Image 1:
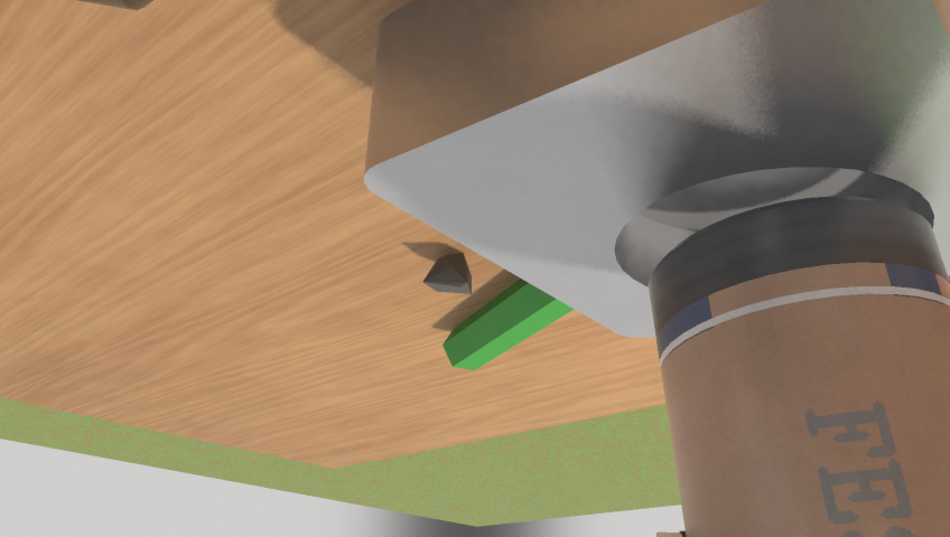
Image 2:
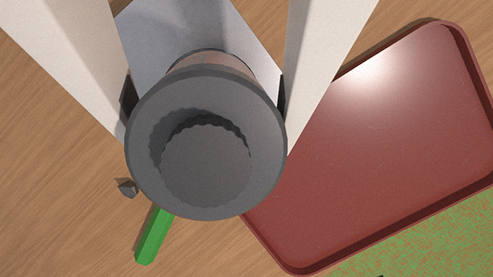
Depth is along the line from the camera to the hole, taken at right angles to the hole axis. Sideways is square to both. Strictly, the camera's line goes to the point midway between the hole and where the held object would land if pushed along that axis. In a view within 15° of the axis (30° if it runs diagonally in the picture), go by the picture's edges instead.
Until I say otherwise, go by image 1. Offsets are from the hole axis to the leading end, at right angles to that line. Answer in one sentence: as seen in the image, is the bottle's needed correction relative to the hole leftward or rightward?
Its needed correction is leftward.
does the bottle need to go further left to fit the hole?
yes
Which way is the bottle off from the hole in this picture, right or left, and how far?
Right, 3.0 mm
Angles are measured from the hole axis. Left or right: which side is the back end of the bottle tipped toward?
Right
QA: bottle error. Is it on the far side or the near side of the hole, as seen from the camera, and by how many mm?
Near side, 3.1 mm
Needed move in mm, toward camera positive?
-3.1 mm
